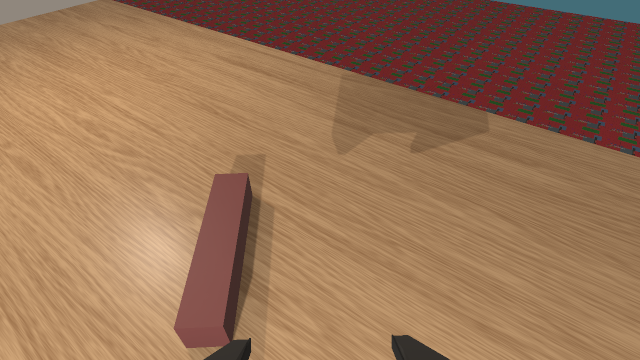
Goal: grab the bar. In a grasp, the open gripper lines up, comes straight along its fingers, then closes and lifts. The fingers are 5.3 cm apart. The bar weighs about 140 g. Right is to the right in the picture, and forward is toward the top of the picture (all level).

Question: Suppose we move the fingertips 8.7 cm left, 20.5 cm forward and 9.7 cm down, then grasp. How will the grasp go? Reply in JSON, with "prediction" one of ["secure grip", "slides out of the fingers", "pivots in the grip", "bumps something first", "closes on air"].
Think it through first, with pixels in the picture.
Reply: Open fingertips: (208, 175) and (261, 174)
Their height above the table: 2.8 cm
Way in: clear.
The fingers overlap it by 0.8 cm from their tips.
Width at the pads: 3.2 cm
Once gripped, the pads press on it head-on.
Weight: about 140 g
Center of mass: (222, 246)
The pads can hold that.
Answer: {"prediction": "secure grip"}
